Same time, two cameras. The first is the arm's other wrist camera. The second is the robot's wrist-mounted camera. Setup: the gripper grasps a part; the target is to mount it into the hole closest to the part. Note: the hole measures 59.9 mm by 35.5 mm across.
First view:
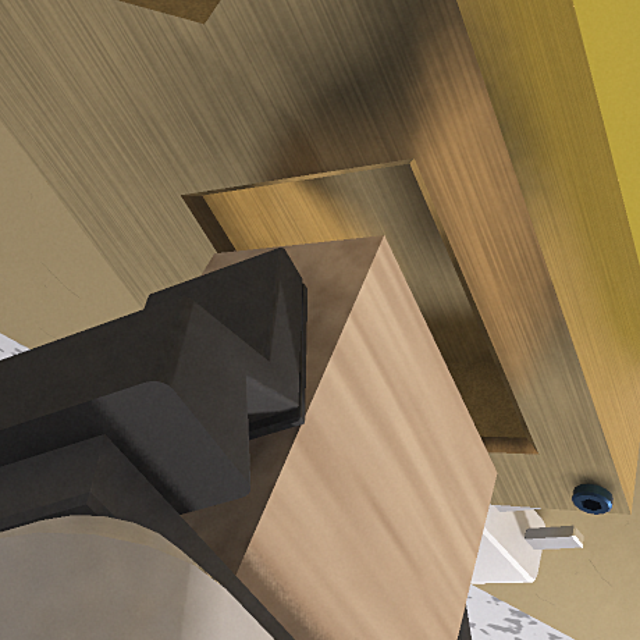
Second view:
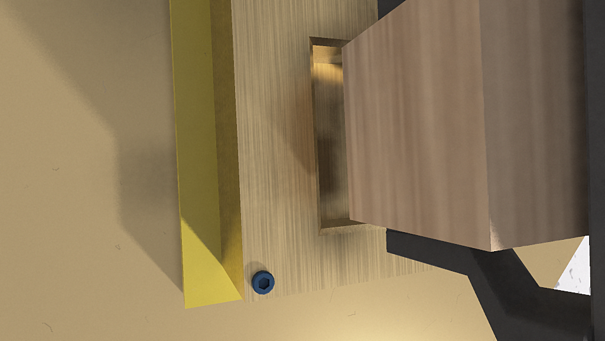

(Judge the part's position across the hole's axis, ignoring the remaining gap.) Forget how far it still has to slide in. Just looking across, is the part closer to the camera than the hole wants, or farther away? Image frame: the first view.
closer
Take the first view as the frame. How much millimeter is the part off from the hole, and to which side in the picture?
1.3 mm to the right
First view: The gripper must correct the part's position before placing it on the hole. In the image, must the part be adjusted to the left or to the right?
To the left
